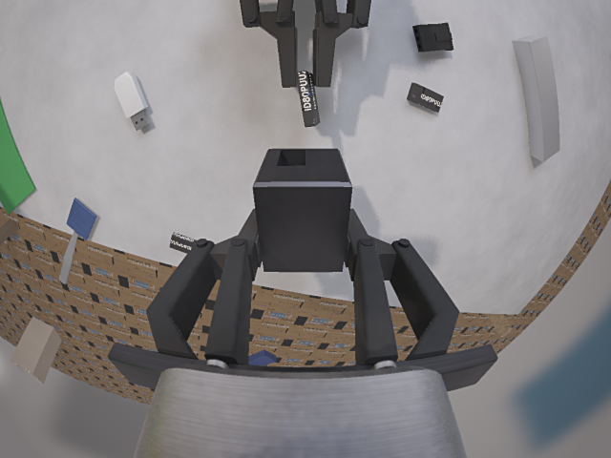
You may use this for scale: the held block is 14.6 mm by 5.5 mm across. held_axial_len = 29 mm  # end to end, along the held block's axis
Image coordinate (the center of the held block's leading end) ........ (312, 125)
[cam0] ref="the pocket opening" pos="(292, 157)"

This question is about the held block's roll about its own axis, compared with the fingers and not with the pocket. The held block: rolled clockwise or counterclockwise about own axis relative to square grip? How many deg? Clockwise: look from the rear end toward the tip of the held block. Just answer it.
20° clockwise
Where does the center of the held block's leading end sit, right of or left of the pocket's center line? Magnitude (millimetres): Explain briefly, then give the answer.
Tip at (312, 125), pocket at (292, 157)
Gap along the axis ≈ 8.2 mm
Pushed straight in, it lands at (312, 139)
Its miss has a component of 20.3 px right
Scale that way ≈ 2.04 px/mm
Offset = 20.3 / 2.04 = 10.0 mm
Final answer: 10.0 mm right
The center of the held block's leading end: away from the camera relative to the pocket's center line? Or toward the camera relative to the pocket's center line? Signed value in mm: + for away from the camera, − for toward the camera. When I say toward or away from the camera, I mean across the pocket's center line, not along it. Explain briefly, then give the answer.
Tip at (312, 125), pocket at (292, 157)
Gap along the axis ≈ 8.2 mm
Pushed straight in, it lands at (312, 139)
Its miss has a component of 16.9 px away from the camera
Scale that way ≈ 0.62 px/mm
Offset = 16.9 / 0.62 = 27.3 mm
Final answer: +27.3
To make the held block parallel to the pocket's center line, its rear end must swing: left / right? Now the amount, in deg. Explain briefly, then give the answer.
Tip at (312, 125)
20 mm back along its center line: (306, 88)
If it were straight, that would be at (313, 88)
The difference has a component of 6.2 px left
At about 1.96 px/mm, that's 6.2 / 1.96 = 3.2 mm
Its rear end leans asin(3.2 / 20) = 9° that way, so its tip points right
Final answer: 9° right
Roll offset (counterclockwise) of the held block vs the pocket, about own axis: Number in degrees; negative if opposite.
-12
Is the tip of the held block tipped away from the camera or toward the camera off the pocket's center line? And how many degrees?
8° toward
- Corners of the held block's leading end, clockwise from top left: (306, 127), (311, 124), (319, 123), (314, 126)
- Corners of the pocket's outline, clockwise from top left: (280, 149), (305, 149), (305, 165), (276, 166)
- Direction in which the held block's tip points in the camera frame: [0.16, 0.87, 0.46]
